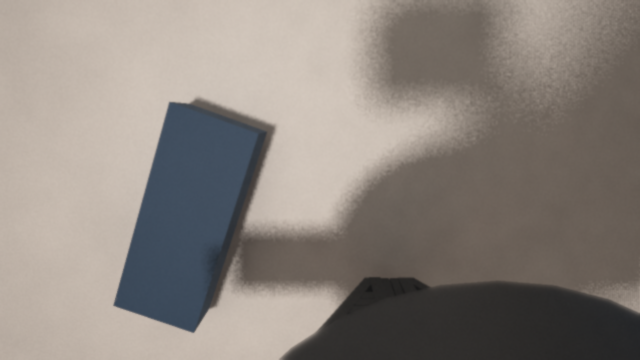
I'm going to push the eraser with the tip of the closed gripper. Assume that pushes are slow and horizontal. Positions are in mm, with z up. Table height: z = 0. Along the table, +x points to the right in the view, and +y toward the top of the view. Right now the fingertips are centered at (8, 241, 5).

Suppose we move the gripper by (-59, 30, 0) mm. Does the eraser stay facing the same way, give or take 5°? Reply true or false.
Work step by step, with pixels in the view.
The push goes from (388, 286) to (180, 183).
In the view, it goes mostly left.
The center of mass is at (191, 217).
The push's line passes above the center of mass.
Pushing left, above the center of mass, turns it counterclockwise.
Answer: false
